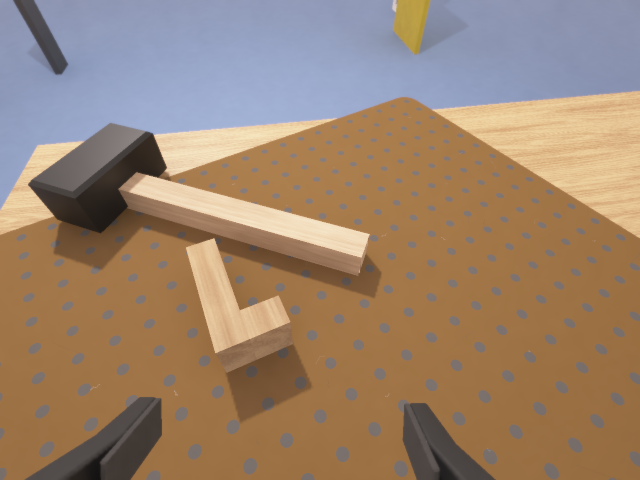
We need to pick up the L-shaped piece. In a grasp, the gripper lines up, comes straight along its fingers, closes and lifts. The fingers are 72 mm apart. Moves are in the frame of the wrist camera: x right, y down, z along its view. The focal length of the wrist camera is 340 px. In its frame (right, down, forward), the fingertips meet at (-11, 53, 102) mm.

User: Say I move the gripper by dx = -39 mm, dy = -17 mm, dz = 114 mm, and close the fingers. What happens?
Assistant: It's held firmly, and lifts cleanly.

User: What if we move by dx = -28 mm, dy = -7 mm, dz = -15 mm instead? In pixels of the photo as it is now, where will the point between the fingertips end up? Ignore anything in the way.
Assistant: (167, 421)

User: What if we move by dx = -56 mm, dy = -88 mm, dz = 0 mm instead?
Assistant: (96, 125)
